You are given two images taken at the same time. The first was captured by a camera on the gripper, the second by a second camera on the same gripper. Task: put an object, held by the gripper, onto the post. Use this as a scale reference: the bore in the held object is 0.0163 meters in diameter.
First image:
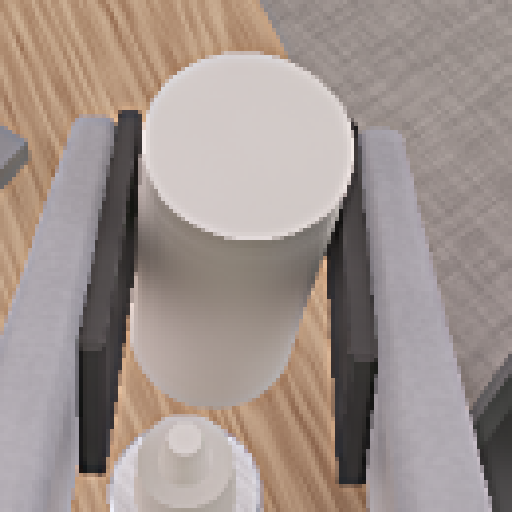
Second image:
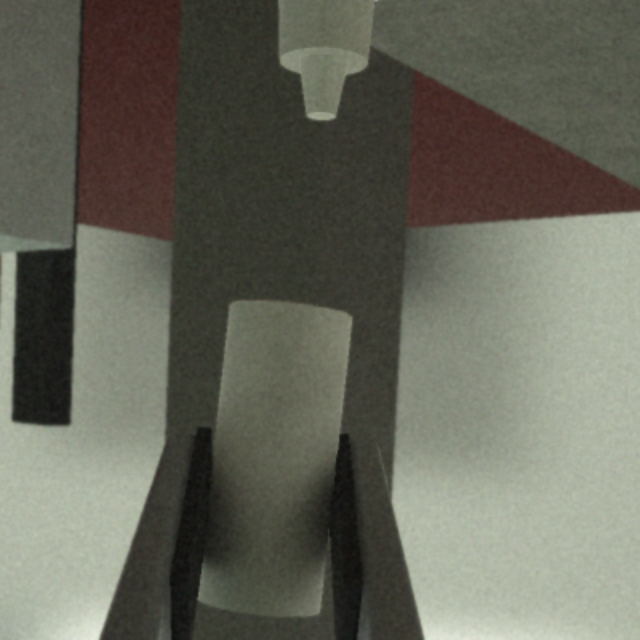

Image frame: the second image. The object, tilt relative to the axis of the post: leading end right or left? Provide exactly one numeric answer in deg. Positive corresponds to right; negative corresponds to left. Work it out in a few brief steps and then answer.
Leading end at (291, 310)
30 mm back along its center line: (270, 500)
If it were straight, that would be at (282, 500)
The difference has a component of 12.2 px left
At about 6.34 px/mm, that's 12.2 / 6.34 = 1.9 mm
Its back end leans asin(1.9 / 30) = 4° that way, so its leading end points right
Answer: 4
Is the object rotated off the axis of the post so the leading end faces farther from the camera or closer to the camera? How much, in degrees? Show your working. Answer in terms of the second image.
Leading end at (291, 310)
30 mm back along its center line: (270, 500)
If it were straight, that would be at (282, 500)
The difference has a component of 1.9 px closer to the camera
At about 0.84 px/mm, that's 1.9 / 0.84 = 2.3 mm
Its back end leans asin(2.3 / 30) = 4° that way, so its leading end points farther from the camera
Answer: 4° farther
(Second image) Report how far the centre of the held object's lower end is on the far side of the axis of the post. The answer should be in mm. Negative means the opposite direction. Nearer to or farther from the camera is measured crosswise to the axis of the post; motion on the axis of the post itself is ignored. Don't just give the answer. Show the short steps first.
The second image: leading end at (291, 310), post at (321, 116)
The first image: leading end at (211, 329), post at (184, 438)
Let g be the gap along the axis, d the offset away from the second image's camera, and s the offset to the right in the second image
s ≈ -3.2 mm
In the second image it looks 29.1 mm out along the axis: 0.97 g + 0.26 d = 29.1
In the first image it looks 12.4 mm out along the axis: 0.37 g + 0.93 d + 0.04 s = 12.4
Solving: g = 29.5 mm, d = 1.7 mm
Answer: 1.7
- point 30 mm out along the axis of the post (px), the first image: (183, 341)
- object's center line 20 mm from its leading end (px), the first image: (225, 260)
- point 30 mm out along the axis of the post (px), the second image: (311, 312)
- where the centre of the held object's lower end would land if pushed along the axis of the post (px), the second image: (300, 118)
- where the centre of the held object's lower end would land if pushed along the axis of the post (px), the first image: (209, 426)
